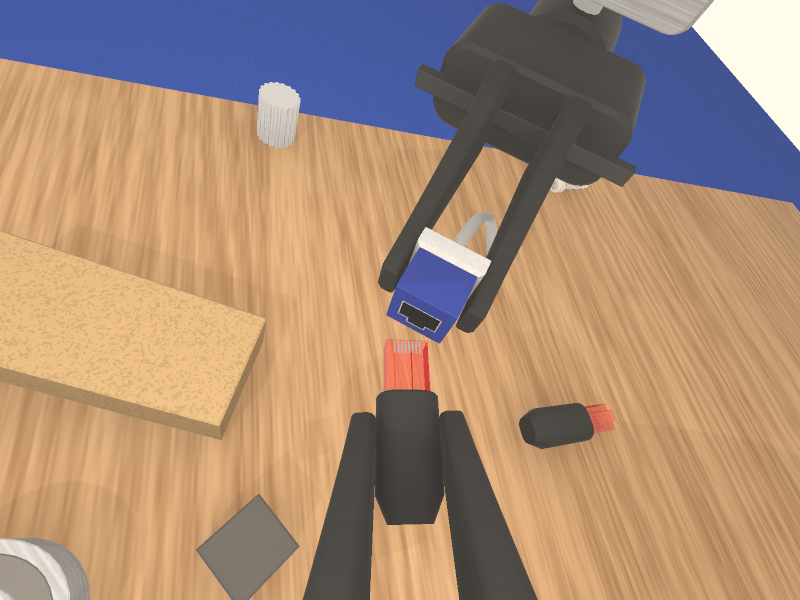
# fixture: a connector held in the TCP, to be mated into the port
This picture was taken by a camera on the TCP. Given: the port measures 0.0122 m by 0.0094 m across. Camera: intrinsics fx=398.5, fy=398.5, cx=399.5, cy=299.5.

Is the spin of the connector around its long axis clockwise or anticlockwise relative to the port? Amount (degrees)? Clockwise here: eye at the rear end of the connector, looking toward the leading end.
Anticlockwise, 2 degrees

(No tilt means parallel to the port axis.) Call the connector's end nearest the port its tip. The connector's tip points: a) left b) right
a

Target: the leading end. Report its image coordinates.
(405, 344)

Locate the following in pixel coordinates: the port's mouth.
(419, 316)

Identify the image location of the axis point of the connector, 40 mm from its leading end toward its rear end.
(409, 500)

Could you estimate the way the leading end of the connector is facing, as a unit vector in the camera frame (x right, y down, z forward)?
[-0.02, -0.87, 0.49]

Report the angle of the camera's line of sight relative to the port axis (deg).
60 degrees

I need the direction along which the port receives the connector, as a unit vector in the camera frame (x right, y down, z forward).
[0.44, -0.74, 0.51]

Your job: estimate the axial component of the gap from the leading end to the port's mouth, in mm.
10.1 mm

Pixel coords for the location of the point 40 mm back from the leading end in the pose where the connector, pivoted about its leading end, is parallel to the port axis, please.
(331, 480)

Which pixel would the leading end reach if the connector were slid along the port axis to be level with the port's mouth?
(419, 317)
